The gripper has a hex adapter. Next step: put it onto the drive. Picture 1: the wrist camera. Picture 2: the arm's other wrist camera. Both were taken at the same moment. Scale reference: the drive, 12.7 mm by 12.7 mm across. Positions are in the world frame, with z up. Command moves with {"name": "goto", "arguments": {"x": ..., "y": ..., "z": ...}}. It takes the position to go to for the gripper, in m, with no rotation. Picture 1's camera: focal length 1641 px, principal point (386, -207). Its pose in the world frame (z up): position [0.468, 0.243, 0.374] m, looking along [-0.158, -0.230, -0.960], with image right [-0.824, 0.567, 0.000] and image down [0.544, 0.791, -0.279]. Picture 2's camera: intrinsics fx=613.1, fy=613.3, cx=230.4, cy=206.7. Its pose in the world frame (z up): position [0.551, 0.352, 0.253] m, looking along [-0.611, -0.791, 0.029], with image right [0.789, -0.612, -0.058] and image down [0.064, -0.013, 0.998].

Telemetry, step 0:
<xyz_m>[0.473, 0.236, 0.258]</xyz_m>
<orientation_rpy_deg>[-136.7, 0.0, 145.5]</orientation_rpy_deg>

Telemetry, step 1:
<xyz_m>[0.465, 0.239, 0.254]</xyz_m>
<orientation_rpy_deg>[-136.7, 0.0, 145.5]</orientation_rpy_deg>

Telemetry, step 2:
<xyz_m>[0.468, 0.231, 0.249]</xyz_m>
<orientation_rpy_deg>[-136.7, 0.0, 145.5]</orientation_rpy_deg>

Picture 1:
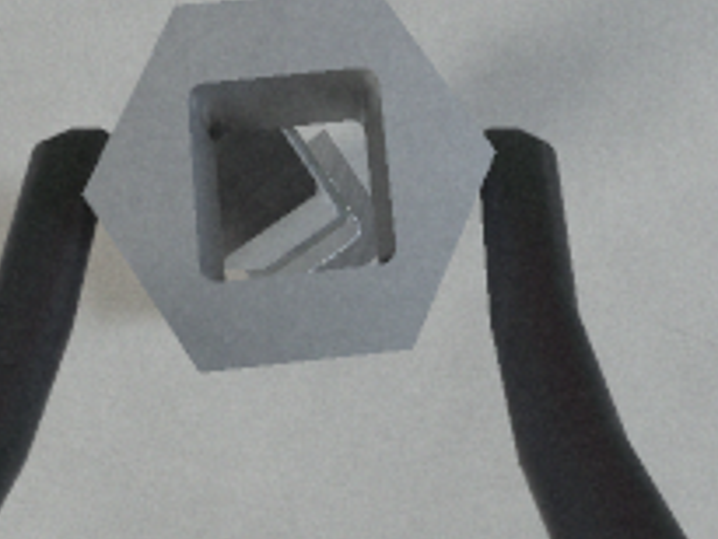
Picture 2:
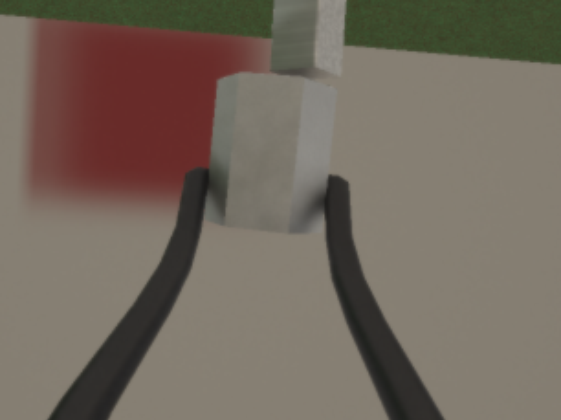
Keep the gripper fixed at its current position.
{"name": "goto", "arguments": {"x": 0.468, "y": 0.231, "z": 0.249}}
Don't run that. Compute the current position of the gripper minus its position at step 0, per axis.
[-0.005, -0.005, -0.009]
